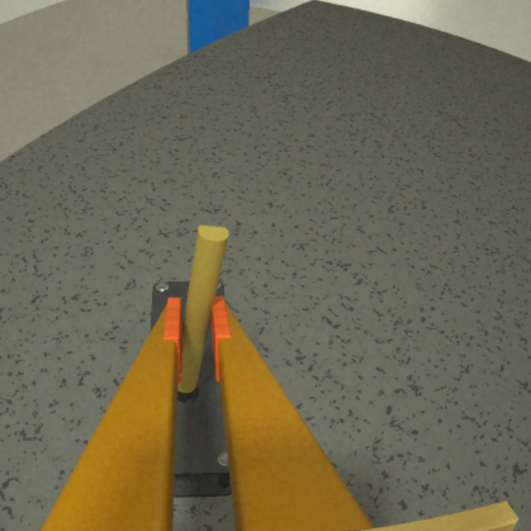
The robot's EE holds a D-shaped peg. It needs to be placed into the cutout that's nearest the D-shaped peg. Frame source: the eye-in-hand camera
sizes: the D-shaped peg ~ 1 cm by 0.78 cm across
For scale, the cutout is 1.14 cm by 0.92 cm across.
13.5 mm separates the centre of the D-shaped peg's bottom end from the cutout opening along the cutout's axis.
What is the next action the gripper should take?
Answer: Swing the D-shaped peg's back end 8° left and 2° closer to the camera, pivoting on its leading end. Shift the D-shaped peg 3.6 mm farther from the camera. Then slide it straight in.
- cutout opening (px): [187, 392]
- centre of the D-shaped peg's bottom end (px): [185, 383]
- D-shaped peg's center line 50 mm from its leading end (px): [199, 305]
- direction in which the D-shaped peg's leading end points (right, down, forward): [-0.14, 0.72, 0.68]
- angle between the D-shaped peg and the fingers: 66°
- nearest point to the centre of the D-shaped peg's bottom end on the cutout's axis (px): [185, 376]
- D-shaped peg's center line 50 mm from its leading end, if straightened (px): [179, 310]
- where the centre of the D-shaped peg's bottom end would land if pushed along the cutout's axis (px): [186, 398]
